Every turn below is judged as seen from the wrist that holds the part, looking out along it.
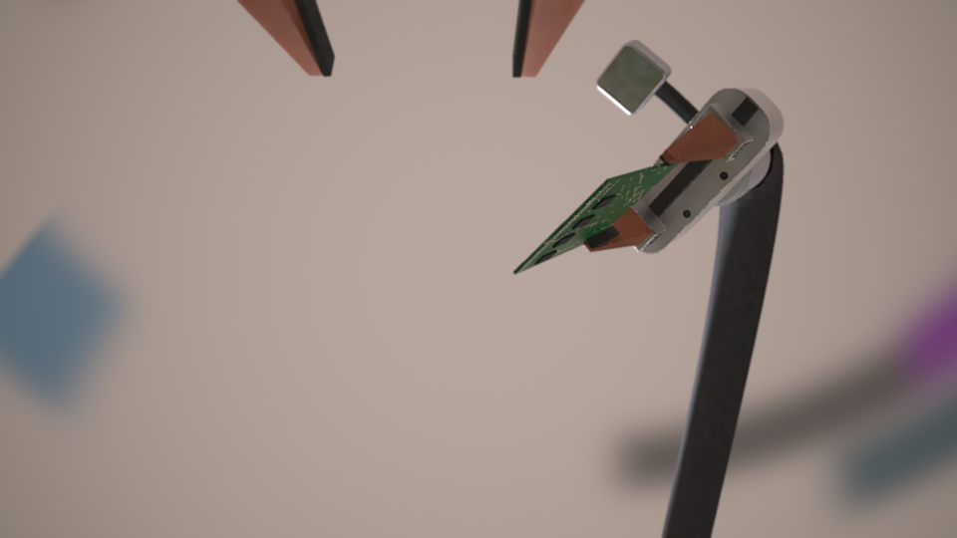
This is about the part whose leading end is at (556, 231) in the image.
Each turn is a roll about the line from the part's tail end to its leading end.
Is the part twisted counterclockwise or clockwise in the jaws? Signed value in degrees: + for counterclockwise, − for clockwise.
5
